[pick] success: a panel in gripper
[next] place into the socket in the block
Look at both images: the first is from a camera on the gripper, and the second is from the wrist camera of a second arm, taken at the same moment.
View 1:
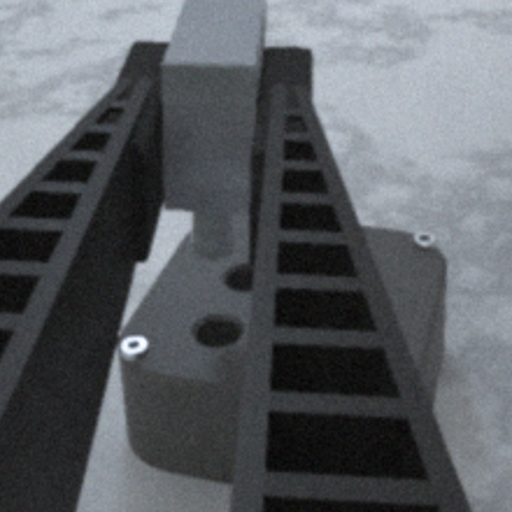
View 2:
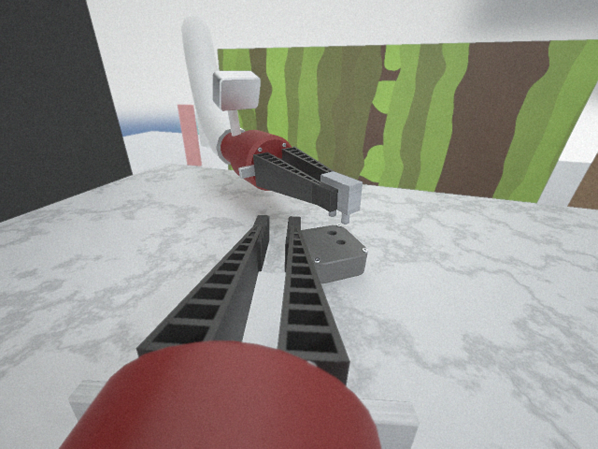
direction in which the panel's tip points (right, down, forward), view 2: [0.05, 0.88, 0.47]
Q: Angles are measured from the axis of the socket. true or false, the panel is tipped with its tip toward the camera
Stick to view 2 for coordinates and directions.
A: false
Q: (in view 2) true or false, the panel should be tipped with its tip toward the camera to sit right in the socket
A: true
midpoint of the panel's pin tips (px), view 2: [338, 219]
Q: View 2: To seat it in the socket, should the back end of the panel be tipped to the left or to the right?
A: right
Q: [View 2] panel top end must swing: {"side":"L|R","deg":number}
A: {"side":"R","deg":3.0}
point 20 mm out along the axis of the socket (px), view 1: [227, 214]
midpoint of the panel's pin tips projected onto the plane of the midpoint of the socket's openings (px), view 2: [336, 235]
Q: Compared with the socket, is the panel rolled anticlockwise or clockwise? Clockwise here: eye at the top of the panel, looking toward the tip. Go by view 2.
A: anticlockwise
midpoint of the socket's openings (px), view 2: [336, 237]
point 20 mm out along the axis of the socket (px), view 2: [338, 218]
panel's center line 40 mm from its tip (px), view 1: [219, 27]
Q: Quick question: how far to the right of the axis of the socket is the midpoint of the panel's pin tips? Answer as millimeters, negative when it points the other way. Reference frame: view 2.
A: 0
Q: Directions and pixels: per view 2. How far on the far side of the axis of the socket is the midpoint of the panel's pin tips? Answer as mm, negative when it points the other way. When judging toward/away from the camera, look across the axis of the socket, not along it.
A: 2
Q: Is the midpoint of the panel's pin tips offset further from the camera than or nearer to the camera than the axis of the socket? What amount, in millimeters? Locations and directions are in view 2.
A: further, 2 mm
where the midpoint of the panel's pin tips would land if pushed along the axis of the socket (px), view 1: [222, 307]
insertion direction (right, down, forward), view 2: [-0.01, 0.89, 0.45]
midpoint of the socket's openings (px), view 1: [232, 302]
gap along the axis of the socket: 19 mm
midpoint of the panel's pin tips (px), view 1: [217, 224]
